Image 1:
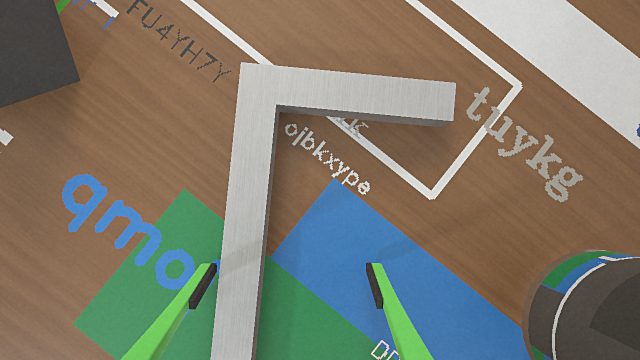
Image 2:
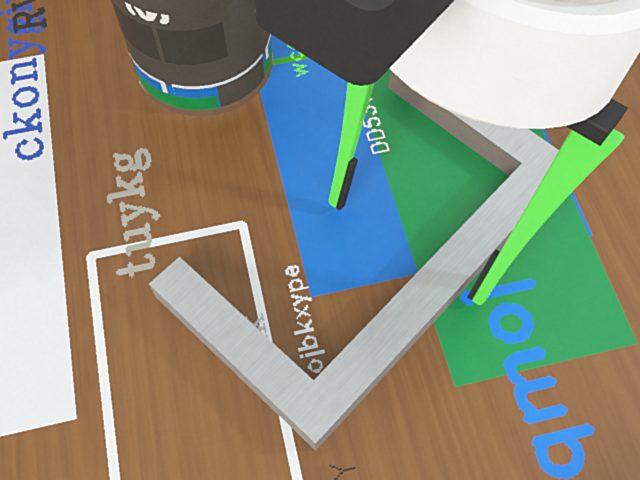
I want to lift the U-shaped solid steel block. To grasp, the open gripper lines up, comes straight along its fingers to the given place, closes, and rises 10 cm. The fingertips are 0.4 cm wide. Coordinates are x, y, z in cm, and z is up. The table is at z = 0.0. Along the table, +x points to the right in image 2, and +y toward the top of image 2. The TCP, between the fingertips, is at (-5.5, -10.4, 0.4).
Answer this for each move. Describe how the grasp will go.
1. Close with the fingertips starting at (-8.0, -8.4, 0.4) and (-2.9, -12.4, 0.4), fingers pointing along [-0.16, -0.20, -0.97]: It's held firmly, and lifts cleanly.
